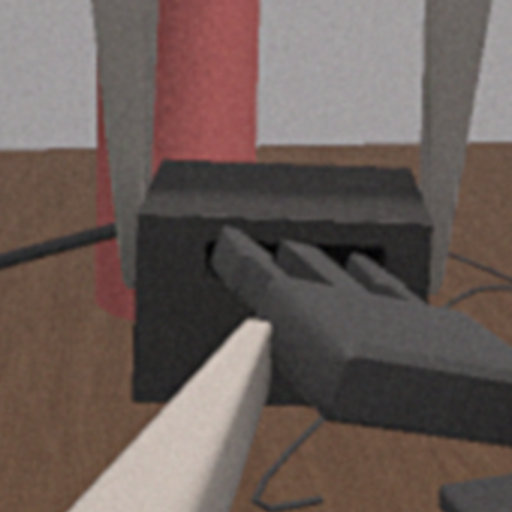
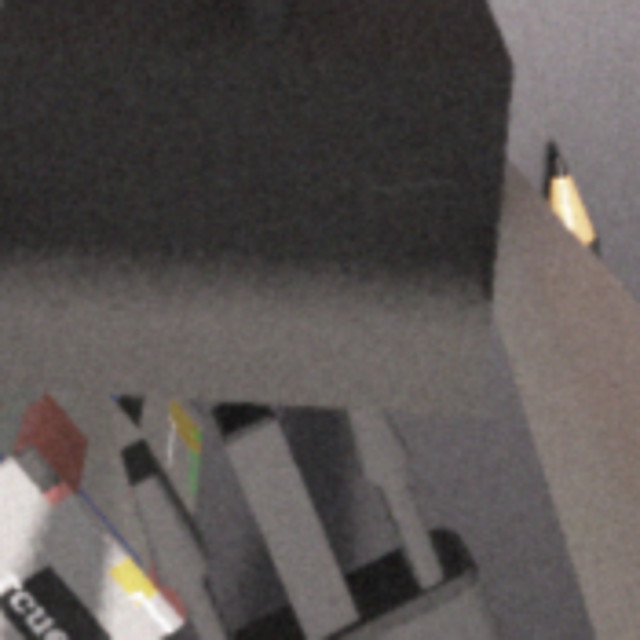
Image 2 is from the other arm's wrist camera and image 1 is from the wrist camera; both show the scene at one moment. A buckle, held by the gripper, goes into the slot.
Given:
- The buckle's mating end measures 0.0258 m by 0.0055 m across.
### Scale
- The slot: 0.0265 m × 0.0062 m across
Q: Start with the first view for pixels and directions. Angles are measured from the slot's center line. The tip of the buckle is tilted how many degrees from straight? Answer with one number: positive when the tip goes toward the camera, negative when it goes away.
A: +2°

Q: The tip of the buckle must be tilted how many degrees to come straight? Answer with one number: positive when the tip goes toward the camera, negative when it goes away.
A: -2°

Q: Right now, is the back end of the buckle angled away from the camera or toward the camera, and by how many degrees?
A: Away from the camera, 2 degrees

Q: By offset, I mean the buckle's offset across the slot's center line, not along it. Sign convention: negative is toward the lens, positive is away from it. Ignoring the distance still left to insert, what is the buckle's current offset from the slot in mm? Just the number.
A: -1.9

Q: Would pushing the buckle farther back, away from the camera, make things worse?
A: No

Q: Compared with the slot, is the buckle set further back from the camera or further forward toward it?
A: Further forward

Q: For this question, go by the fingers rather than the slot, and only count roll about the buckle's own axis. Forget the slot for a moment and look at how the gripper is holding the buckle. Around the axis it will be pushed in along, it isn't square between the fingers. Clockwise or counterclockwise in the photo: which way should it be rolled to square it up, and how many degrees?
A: counterclockwise, 17 degrees

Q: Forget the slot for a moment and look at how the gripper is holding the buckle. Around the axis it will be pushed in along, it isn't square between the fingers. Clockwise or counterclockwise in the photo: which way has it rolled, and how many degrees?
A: clockwise, 17 degrees

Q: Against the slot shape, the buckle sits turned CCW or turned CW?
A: CW

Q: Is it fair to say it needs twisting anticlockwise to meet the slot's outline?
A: Yes

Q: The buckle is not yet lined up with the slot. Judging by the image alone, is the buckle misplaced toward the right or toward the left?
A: Toward the left

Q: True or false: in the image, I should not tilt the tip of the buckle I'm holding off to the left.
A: True

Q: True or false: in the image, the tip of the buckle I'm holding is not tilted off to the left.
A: False

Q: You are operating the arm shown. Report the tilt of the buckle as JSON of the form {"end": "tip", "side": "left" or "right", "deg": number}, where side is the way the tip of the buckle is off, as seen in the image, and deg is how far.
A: {"end": "tip", "side": "left", "deg": 22}
